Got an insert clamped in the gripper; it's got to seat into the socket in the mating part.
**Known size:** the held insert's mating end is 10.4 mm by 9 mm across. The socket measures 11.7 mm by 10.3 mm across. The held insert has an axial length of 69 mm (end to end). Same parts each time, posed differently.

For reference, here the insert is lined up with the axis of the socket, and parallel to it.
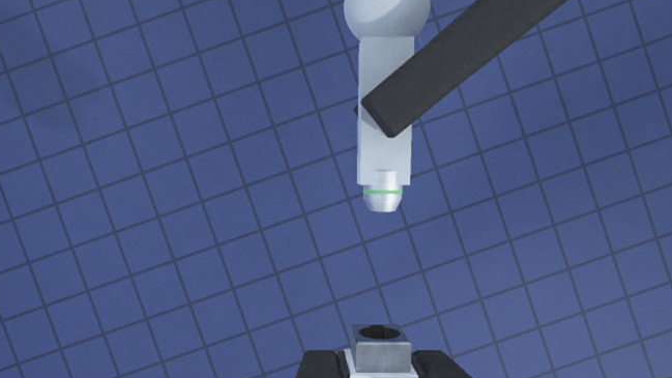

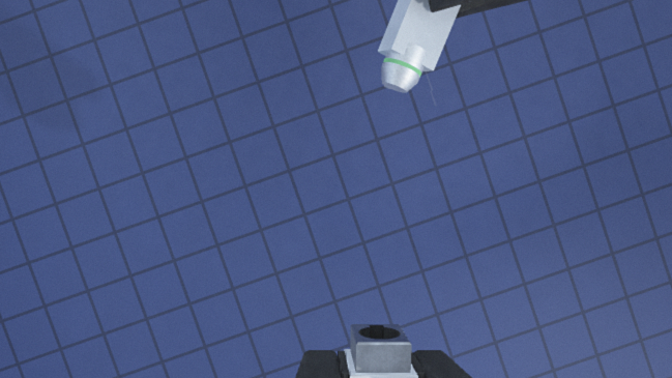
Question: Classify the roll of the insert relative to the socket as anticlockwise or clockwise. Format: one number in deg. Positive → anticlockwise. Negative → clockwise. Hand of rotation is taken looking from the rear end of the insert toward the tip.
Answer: +17.7

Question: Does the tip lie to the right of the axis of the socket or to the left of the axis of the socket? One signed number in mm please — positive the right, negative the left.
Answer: +2

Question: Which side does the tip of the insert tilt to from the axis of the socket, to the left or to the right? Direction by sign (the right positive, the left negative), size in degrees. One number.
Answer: -21.4

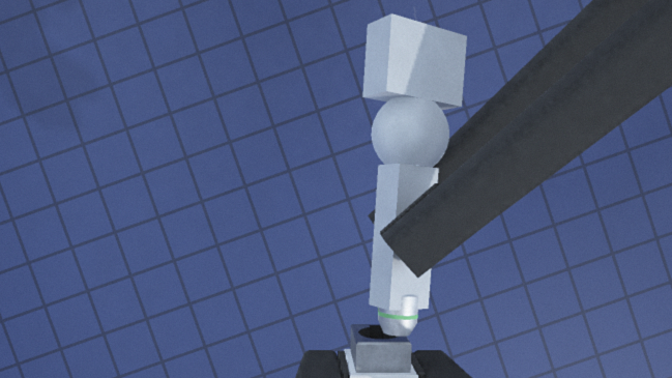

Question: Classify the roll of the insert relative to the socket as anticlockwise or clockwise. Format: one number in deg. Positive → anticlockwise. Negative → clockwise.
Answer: +29.8

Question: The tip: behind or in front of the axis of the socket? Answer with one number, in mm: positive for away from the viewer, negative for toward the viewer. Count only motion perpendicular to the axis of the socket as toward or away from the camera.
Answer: -7

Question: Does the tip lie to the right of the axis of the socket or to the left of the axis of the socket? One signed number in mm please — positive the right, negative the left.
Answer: +4

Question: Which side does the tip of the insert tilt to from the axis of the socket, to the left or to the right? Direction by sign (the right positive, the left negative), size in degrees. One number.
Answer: -2.5

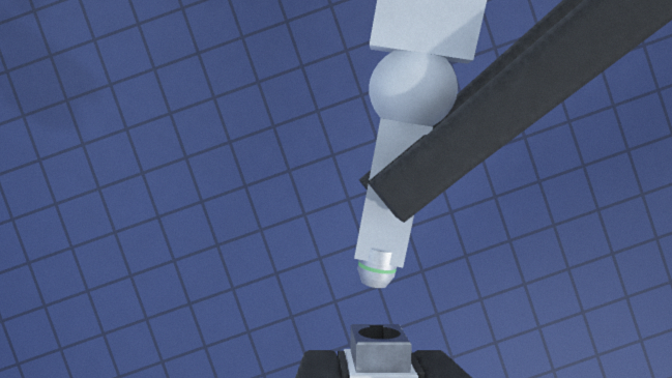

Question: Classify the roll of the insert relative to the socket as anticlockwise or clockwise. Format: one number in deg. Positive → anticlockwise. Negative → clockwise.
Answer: -8.1

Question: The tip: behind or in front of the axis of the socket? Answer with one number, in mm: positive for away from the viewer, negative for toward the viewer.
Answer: 0

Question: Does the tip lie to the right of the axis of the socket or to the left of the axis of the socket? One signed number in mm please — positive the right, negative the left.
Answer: -2

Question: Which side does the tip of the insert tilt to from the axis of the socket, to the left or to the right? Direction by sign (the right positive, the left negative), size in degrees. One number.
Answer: -9.7

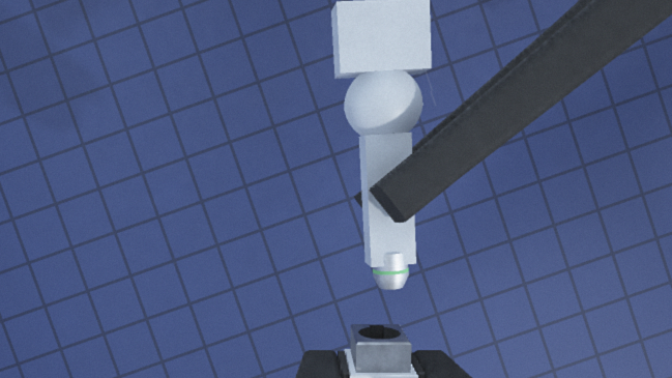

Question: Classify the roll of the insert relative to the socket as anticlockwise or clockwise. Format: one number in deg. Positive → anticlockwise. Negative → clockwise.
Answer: +5.4

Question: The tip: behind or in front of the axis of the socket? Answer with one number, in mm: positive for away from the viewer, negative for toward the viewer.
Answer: +9

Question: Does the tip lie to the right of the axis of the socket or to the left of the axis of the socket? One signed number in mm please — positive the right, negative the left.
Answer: +3

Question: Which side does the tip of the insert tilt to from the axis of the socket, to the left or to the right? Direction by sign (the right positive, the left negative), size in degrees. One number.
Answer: +3.8

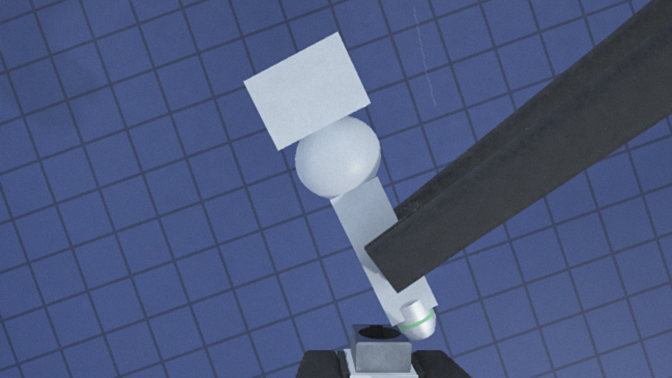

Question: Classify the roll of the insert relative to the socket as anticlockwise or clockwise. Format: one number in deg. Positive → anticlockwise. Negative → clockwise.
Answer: -0.6

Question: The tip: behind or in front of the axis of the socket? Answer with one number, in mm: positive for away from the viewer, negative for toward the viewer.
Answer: -4

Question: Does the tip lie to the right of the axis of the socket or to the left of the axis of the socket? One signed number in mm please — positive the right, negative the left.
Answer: +10

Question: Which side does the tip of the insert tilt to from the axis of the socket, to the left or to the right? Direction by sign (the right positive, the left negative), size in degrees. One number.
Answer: +25.8

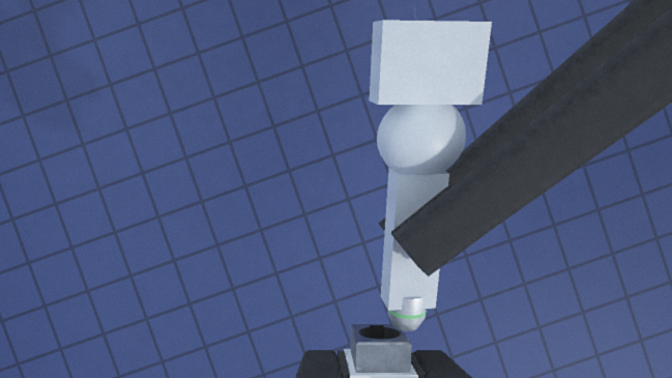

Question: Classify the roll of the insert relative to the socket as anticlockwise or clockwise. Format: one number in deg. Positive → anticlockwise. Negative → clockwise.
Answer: +6.5

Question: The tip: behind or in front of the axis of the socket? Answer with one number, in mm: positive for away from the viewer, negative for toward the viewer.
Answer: +1

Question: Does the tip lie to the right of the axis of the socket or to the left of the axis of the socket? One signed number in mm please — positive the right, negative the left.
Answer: +6

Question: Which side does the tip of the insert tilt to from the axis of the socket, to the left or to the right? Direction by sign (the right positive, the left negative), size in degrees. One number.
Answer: -2.4

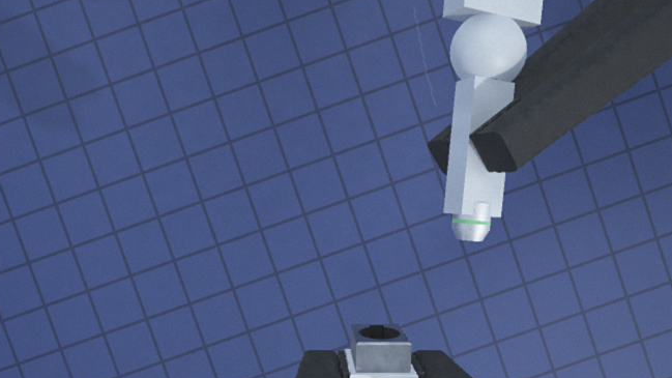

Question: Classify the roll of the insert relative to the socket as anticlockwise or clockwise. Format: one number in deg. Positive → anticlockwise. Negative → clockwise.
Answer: +19.4

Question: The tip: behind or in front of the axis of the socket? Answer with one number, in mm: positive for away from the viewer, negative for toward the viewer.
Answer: +10

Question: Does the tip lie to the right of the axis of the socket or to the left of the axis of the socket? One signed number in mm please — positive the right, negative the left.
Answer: +21

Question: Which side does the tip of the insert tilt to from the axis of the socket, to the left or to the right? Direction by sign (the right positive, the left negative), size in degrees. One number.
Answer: -3.3
